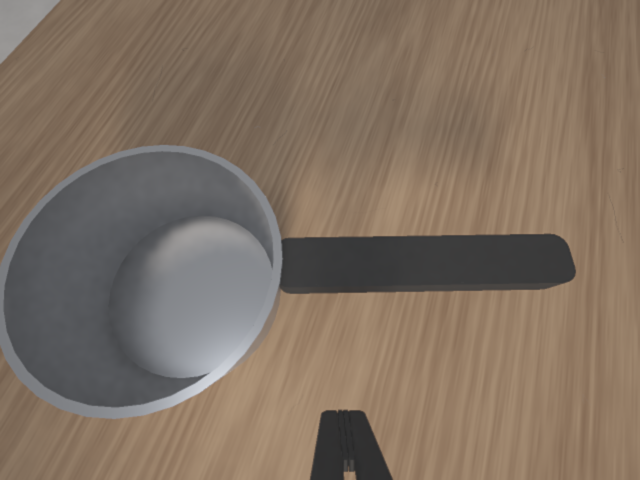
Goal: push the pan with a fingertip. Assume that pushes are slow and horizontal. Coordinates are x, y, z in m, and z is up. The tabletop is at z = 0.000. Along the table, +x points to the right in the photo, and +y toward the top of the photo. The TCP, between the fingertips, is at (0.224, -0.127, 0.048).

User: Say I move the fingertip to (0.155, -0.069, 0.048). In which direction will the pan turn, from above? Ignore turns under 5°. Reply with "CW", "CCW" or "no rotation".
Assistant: no rotation
